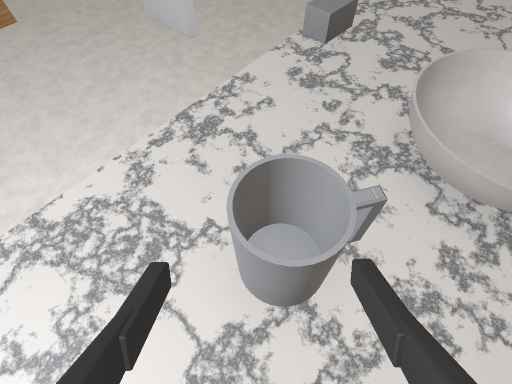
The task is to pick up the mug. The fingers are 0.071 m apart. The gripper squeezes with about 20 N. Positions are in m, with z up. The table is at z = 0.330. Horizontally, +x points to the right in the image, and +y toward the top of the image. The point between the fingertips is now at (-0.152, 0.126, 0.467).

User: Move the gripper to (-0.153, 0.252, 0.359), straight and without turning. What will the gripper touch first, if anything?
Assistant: The mug
